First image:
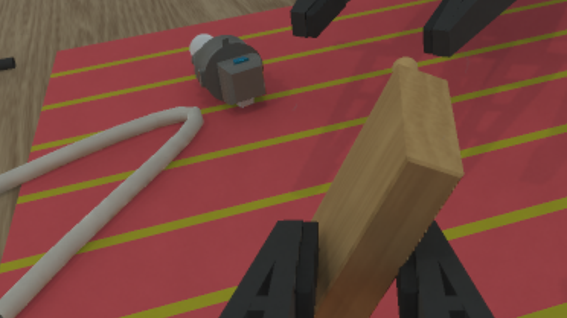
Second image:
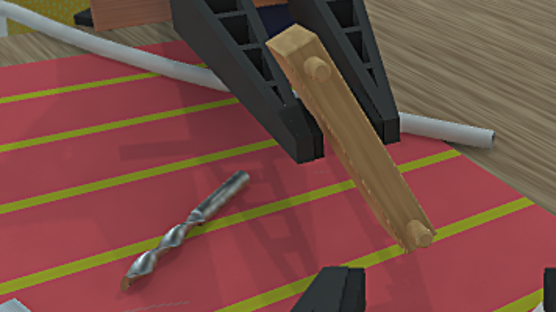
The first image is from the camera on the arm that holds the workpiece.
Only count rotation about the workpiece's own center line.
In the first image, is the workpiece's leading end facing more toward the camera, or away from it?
away
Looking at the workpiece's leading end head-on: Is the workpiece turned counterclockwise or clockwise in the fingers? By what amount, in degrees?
counterclockwise, 23°
